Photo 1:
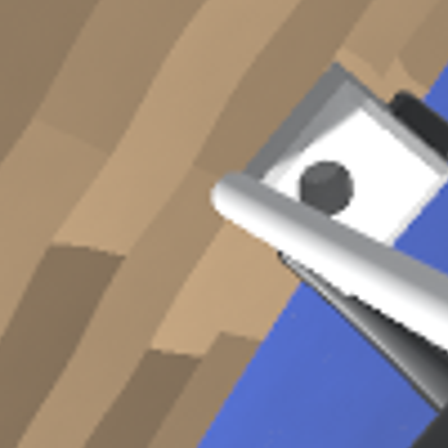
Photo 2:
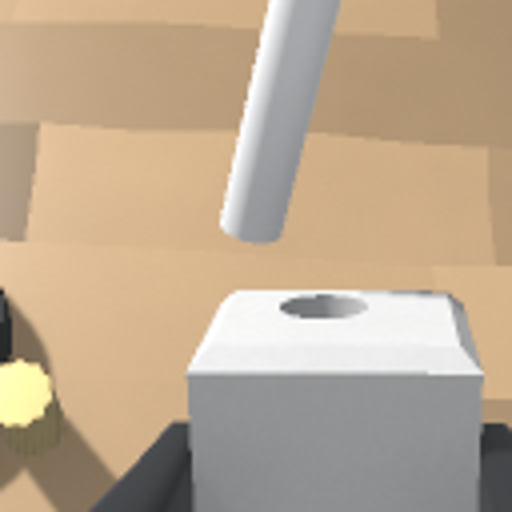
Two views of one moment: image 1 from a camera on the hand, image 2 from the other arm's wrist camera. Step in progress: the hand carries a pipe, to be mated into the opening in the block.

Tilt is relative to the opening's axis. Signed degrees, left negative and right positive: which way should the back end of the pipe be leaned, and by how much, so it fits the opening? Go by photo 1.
-21°

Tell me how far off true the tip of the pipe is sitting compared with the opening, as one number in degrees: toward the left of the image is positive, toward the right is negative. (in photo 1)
21°

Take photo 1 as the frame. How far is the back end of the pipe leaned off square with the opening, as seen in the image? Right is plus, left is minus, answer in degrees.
21°

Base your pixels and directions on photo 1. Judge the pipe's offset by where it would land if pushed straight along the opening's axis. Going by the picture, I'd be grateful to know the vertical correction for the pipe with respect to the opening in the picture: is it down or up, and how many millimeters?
Down, 2.4 mm

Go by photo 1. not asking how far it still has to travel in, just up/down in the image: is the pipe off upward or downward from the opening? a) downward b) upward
b

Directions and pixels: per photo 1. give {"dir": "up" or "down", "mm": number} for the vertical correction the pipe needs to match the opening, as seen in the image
{"dir": "down", "mm": 2.4}

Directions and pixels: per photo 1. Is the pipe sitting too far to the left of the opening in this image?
Yes

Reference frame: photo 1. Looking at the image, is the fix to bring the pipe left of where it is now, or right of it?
The fix is to bring it right.
